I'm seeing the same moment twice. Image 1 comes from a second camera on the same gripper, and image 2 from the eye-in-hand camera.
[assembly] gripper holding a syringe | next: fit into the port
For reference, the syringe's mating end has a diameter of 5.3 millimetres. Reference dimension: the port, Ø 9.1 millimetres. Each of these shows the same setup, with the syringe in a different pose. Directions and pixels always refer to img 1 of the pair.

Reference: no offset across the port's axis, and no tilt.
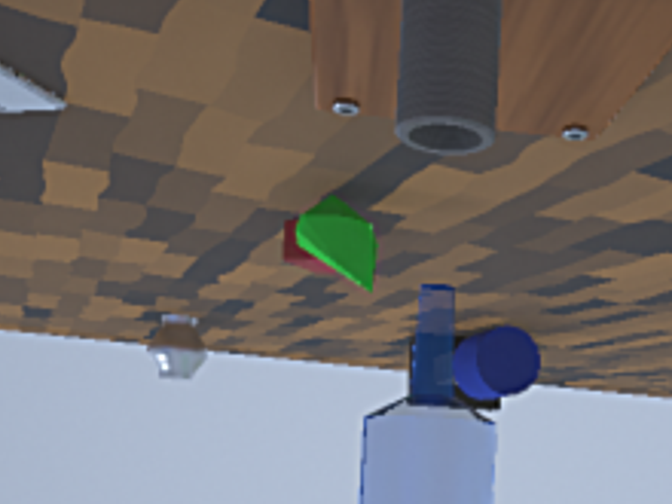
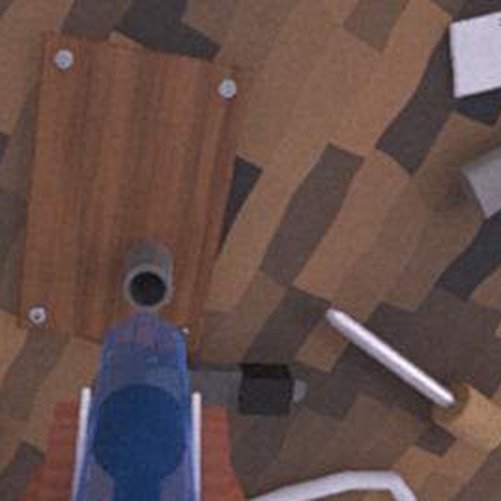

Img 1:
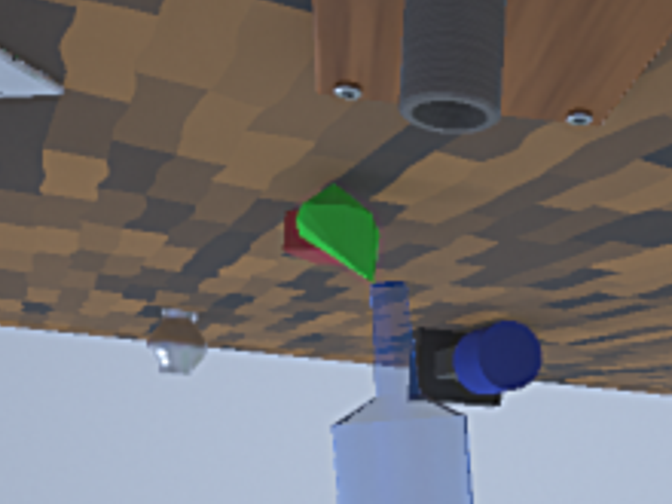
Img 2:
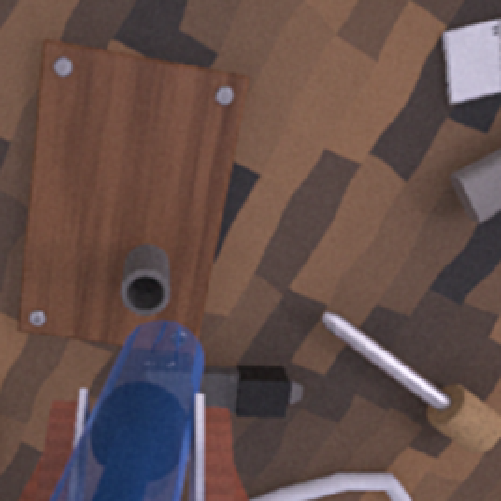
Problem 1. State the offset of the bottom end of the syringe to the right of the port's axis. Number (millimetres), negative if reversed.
-6.2

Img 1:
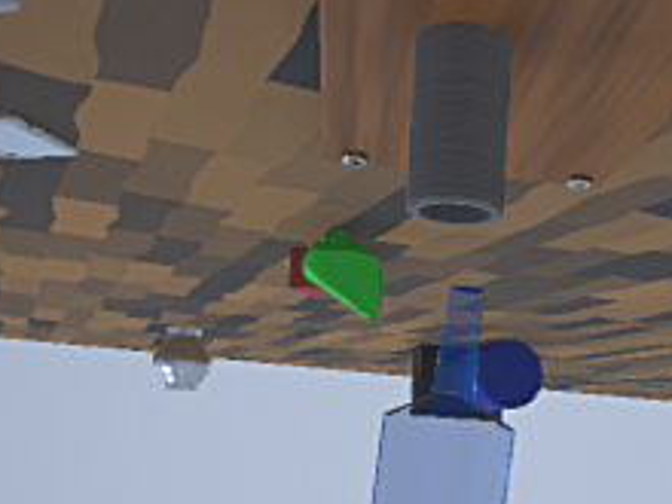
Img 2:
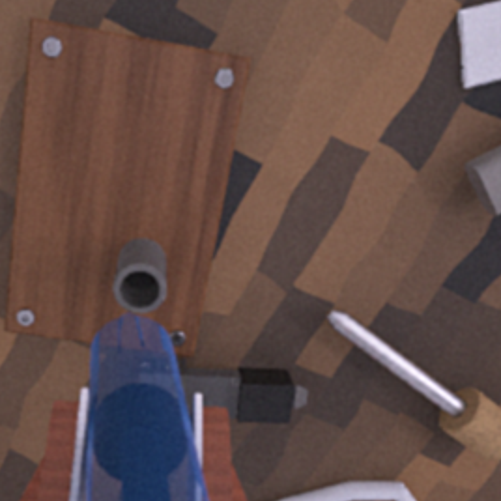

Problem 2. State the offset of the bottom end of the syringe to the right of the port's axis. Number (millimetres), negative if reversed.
2.0

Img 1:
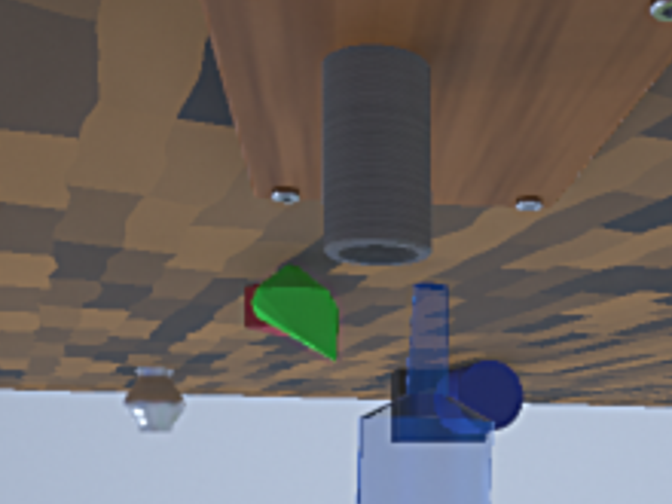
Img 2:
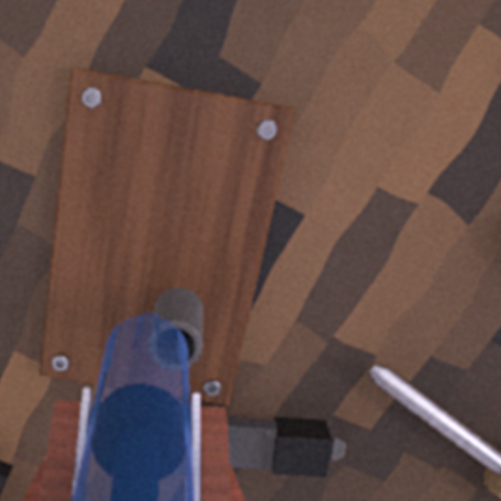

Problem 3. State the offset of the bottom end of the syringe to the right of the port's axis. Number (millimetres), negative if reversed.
6.1

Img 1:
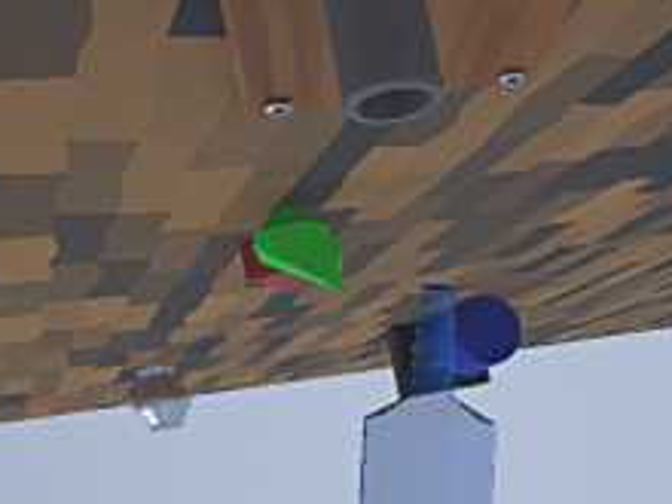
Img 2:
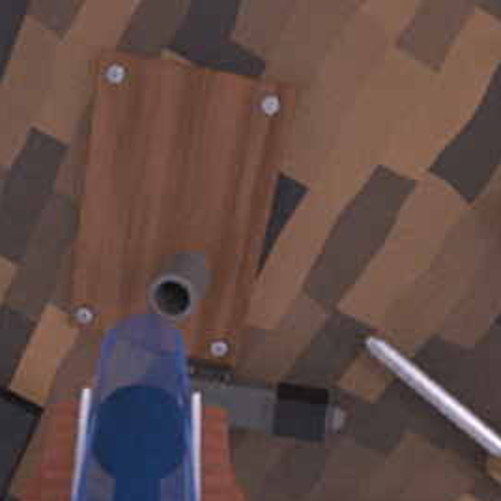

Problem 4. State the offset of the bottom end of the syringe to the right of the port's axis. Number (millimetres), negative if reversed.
0.8
